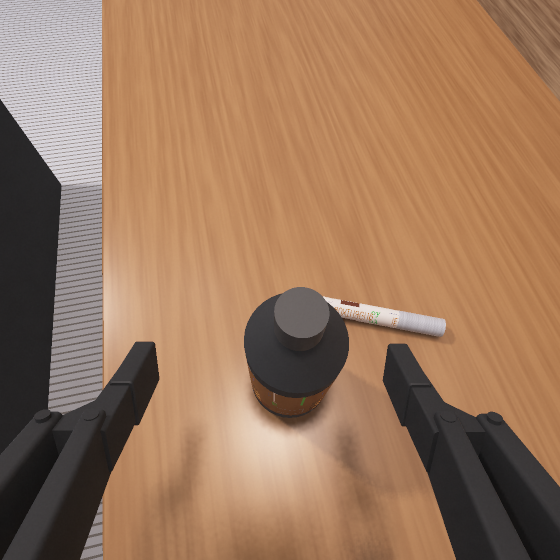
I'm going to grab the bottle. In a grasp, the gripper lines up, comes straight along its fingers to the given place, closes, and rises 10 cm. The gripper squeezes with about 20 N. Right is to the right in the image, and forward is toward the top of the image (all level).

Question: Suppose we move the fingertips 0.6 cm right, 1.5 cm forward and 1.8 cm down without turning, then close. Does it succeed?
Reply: No
